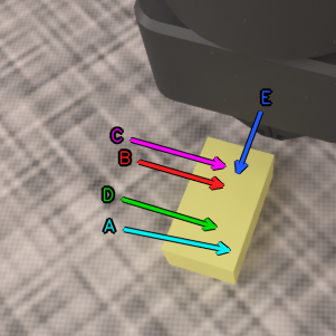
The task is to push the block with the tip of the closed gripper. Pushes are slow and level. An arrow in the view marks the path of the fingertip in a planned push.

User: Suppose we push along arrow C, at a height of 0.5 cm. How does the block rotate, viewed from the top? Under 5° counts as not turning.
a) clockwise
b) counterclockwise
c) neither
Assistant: a

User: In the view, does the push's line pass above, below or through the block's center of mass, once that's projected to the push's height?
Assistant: Above it

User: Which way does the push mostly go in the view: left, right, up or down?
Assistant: right

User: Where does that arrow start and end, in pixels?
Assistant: From (131, 140) to (223, 165)
